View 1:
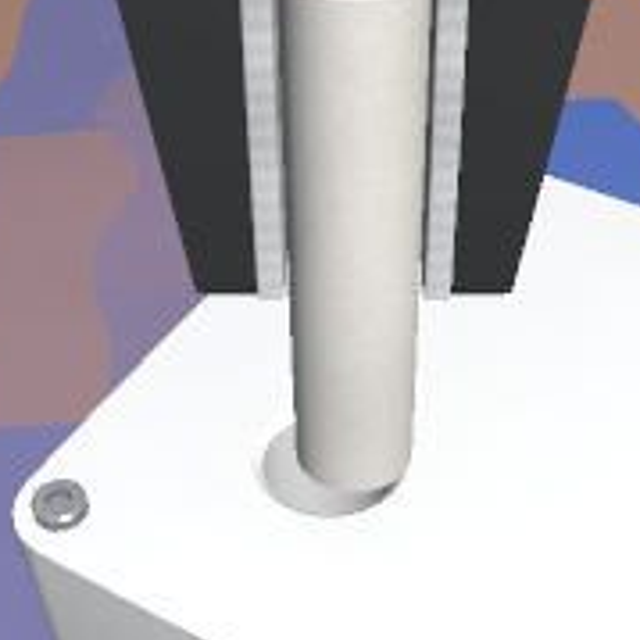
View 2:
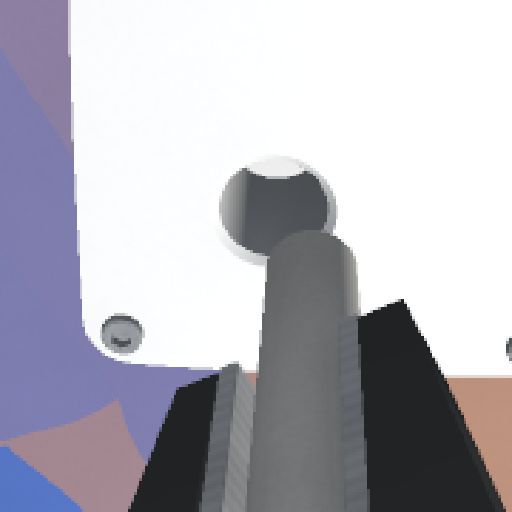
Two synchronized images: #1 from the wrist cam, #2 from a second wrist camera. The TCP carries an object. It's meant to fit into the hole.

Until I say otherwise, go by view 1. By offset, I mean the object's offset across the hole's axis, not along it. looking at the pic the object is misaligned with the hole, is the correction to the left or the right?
to the left

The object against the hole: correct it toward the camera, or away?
away

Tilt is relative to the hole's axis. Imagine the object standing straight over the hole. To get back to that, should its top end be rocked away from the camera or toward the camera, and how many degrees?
Toward the camera, 2 degrees.

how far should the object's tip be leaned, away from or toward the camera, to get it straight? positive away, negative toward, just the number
+2°
